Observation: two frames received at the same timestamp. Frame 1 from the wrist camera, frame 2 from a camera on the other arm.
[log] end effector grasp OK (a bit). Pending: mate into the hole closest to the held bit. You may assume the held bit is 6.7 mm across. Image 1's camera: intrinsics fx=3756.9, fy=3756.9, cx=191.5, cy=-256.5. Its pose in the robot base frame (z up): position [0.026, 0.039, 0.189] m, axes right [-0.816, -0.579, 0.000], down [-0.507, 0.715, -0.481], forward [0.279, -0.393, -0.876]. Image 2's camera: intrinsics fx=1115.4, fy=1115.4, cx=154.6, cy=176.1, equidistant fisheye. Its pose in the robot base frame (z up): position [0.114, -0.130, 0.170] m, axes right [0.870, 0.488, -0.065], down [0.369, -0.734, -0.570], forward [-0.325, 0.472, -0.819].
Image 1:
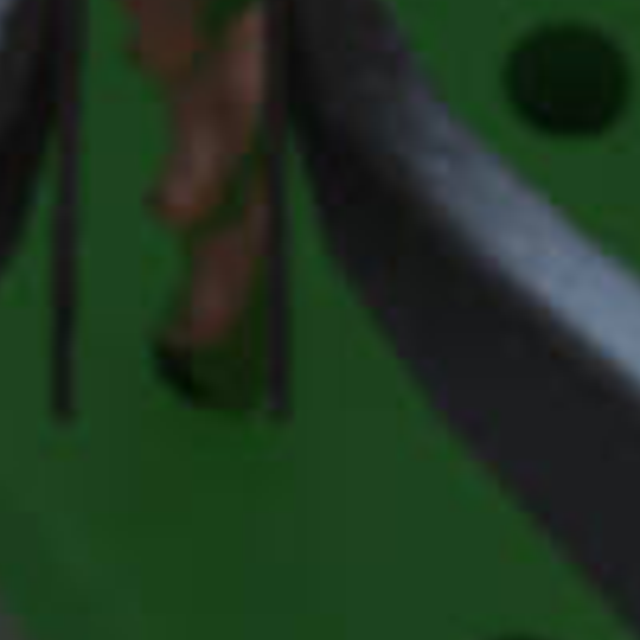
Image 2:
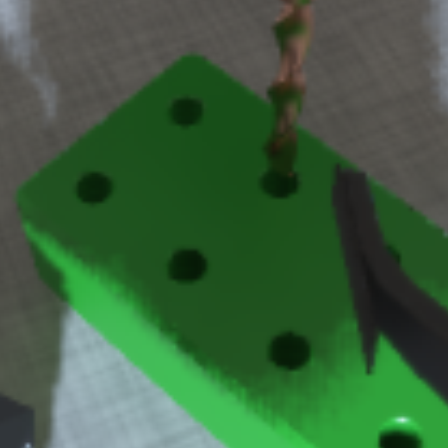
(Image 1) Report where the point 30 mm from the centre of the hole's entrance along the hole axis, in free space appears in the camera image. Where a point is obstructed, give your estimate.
(223, 124)

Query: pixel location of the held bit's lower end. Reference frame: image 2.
(277, 163)

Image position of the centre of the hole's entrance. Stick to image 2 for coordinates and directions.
(279, 180)

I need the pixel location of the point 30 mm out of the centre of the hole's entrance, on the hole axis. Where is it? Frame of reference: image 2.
(284, 80)

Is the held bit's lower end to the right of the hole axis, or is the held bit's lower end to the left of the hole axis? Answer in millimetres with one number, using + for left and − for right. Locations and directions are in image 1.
-0.1

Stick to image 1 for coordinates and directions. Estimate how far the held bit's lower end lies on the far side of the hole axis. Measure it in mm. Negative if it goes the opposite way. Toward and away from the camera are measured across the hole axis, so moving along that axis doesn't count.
-2.3

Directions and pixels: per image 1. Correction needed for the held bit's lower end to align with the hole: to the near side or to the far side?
Far side

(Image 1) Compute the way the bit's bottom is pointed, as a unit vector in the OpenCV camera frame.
[0.04, 0.50, 0.87]

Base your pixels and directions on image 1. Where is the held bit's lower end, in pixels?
(220, 364)

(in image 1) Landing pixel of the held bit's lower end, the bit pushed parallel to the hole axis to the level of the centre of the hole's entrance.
(220, 381)

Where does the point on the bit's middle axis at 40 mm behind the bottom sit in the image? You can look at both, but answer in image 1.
(192, 45)

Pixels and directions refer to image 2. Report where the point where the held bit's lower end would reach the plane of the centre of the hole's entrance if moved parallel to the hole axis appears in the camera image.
(277, 171)

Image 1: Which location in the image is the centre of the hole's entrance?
(219, 341)
